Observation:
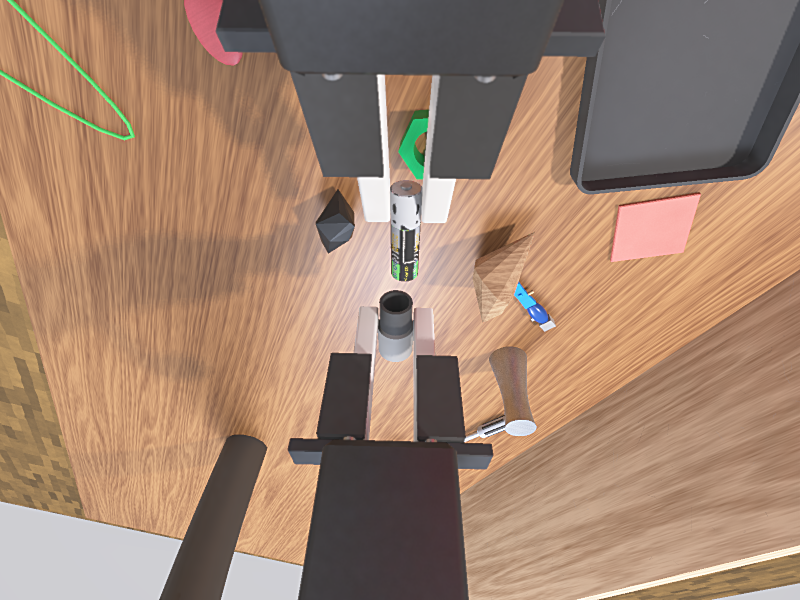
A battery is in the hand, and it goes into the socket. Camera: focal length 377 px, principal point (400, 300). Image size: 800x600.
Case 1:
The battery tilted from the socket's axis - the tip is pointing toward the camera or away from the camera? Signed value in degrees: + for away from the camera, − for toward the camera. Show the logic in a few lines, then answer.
Tip at (404, 272)
50 mm back along its center line: (406, 187)
If it were straight, that would be at (407, 187)
The difference has a component of 0.0 px away from the camera
At about 1.2 px/mm, that's 0.0 / 1.2 = 0.0 mm
Its rear end leans asin(0.0 / 50) = 0° that way
Answer: 0
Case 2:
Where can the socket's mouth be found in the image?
(396, 302)
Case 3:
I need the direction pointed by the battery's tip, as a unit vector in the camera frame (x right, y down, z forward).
[-0.01, 0.69, 0.73]
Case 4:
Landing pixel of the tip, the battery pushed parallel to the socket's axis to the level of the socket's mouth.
(403, 302)
